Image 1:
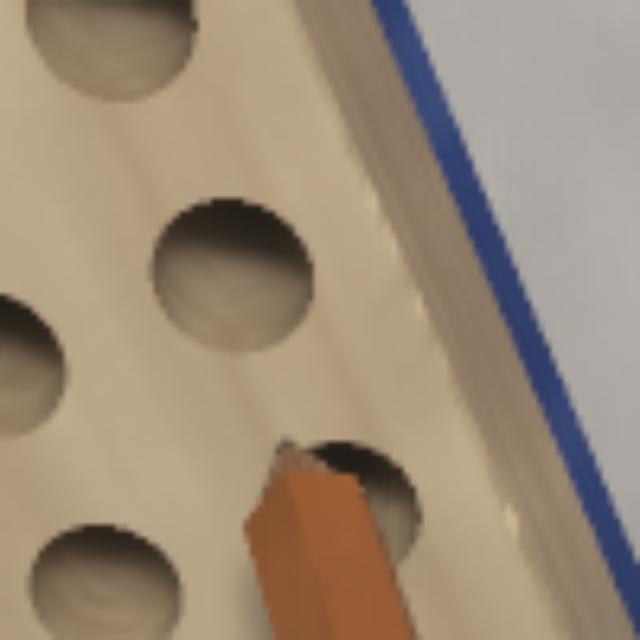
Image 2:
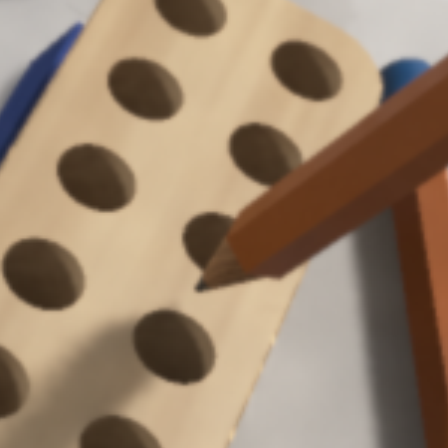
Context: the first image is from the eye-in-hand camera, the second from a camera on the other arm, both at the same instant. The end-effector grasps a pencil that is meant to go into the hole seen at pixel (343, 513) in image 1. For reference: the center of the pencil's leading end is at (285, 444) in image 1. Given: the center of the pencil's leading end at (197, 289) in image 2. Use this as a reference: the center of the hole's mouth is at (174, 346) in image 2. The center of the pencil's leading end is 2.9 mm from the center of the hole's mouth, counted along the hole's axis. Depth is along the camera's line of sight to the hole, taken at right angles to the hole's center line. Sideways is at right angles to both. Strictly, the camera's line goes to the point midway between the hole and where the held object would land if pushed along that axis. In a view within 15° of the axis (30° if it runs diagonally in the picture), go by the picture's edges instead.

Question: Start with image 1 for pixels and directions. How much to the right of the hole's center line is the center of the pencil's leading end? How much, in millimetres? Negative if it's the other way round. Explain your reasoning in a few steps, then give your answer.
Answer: Leading end at (285, 444), hole at (343, 513)
Gap along the axis ≈ 2.9 mm
Pushed straight in, it lands at (288, 425)
Its miss has a component of 66.5 px left
Scale that way ≈ 14.22 px/mm
Offset = 66.5 / 14.22 = 4.7 mm
So: -4.7

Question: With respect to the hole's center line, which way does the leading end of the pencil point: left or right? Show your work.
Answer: Leading end at (285, 444)
20 mm back along its center line: (329, 581)
If it were straight, that would be at (263, 587)
The difference has a component of 64.1 px right
At about 15.34 px/mm, that's 64.1 / 15.34 = 4.2 mm
Its tail end leans asin(4.2 / 20) = 12° that way, so its leading end points left
So: Left

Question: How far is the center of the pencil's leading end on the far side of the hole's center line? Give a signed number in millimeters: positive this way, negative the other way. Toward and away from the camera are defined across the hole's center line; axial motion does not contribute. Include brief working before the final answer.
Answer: Image 1: leading end at (285, 444), hole at (343, 513)
Image 2: leading end at (197, 289), hole at (174, 346)
Let g be the gap along the axis, d the offset away from image 1's camera, and s the offset to the right in image 1
s ≈ -4.7 mm
In image 1 it looks -4.0 mm out along the axis: 0.48 g + 0.88 d + 0.02 s = -4.0
In image 2 it looks 7.3 mm out along the axis: 0.66 g - 0.69 d - 0.28 s = 7.3
Solving: g = 2.8 mm, d = -6.0 mm
So: -6.0

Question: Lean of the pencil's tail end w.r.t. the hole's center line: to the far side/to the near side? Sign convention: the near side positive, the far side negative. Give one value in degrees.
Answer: 3
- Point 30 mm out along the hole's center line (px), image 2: (289, 198)
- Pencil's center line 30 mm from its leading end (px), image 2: (357, 176)
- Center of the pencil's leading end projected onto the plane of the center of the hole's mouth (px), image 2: (187, 302)
